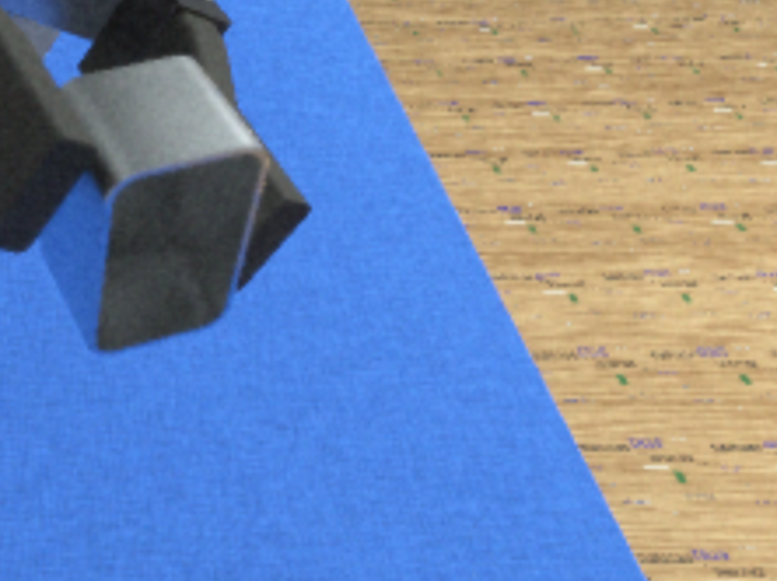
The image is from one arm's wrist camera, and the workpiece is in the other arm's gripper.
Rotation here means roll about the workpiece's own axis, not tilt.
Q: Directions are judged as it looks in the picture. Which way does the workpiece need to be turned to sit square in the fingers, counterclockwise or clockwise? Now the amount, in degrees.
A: clockwise, 31 deg

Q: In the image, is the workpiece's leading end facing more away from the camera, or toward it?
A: toward
